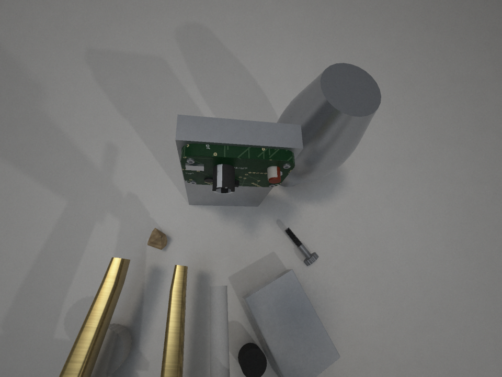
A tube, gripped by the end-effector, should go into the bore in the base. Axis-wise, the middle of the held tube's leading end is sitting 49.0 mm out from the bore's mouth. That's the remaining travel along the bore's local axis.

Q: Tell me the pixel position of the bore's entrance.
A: [223, 190]
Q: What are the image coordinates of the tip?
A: [218, 286]
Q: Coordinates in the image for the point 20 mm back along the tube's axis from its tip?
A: [219, 334]
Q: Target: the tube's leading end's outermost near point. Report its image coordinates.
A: [218, 285]
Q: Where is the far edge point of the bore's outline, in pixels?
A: [223, 193]
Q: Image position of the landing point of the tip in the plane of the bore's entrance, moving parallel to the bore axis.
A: [220, 189]
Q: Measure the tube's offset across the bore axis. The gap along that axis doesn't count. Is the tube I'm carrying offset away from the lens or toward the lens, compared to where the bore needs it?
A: It's offset toward the lens.
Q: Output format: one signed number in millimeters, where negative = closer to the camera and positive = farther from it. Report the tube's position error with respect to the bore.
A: -2.6
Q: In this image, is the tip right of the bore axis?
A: no
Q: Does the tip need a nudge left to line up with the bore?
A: no
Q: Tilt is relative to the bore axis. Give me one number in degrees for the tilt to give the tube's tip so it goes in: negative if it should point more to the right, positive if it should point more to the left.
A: -2.3°
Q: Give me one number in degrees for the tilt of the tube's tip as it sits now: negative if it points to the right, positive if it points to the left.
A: +2.3°
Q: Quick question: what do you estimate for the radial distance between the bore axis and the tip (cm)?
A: 0.32
